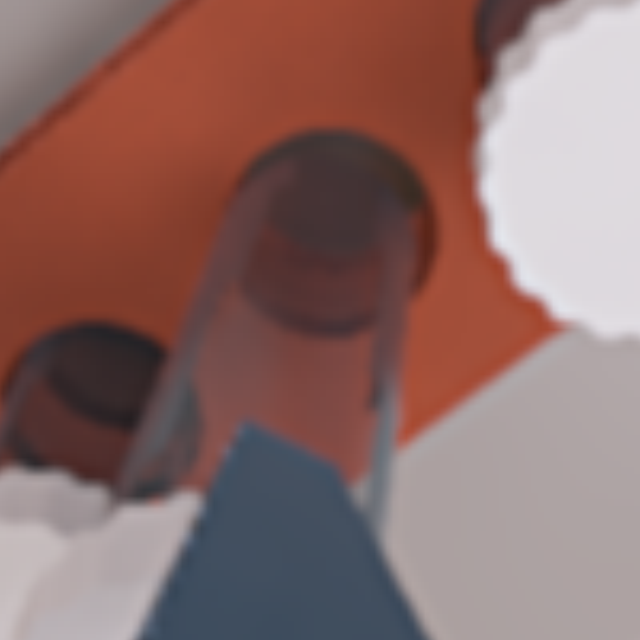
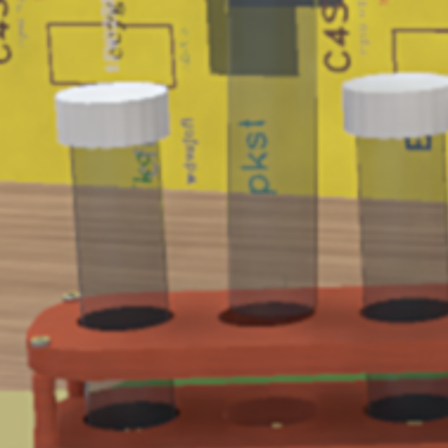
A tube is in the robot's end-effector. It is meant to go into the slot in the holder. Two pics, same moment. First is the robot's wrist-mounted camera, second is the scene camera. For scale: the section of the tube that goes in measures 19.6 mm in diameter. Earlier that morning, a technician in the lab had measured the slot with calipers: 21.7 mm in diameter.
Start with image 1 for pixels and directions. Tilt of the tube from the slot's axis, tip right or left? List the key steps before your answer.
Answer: Tip at (318, 249)
30 mm back along its center line: (291, 360)
If it were straight, that would be at (307, 354)
The difference has a component of 15.9 px left
At about 11.66 px/mm, that's 15.9 / 11.66 = 1.4 mm
Its rear end leans asin(1.4 / 30) = 3° that way, so its tip points right
=> right
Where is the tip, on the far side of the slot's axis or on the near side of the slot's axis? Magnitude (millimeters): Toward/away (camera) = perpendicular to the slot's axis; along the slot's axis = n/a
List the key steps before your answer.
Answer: Image 1: tip at (318, 249), slot at (331, 235)
Image 2: tip at (272, 307), slot at (266, 314)
Let g be the gap along the axis, d the offset away from image 1's camera, and s the offset to the right in image 1
s ≈ -1.2 mm
In image 1 it looks 1.4 mm out along the axis: 0.29 g + 0.96 d + 0.01 s = 1.4
In image 2 it looks 1.3 mm out along the axis: 0.97 g + 0.16 d + 0.2 s = 1.3
Solving: g = 1.4 mm, d = 1.0 mm
=> 1.0 mm to the far side
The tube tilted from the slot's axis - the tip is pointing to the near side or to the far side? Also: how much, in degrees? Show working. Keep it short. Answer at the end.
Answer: Tip at (318, 249)
30 mm back along its center line: (291, 360)
If it were straight, that would be at (307, 354)
The difference has a component of 8.2 px to the far side
At about 11.03 px/mm, that's 8.2 / 11.03 = 0.7 mm
Its rear end leans asin(0.7 / 30) = 1° that way, so its tip points to the near side
=> 1 degree to the near side
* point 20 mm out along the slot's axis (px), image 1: (325, 300)
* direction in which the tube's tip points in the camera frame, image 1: [0.05, -0.50, 0.86]
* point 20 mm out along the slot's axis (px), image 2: (261, 226)
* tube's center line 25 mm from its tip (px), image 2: (272, 197)
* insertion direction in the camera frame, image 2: [0.04, 0.99, 0.16]
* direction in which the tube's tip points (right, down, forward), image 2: [-0.01, 0.98, 0.18]
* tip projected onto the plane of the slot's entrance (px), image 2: (273, 314)
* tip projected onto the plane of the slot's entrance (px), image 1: (318, 244)
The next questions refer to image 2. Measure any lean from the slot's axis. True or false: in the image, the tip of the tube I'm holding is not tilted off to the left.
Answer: False
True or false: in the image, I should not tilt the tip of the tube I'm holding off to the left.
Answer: True
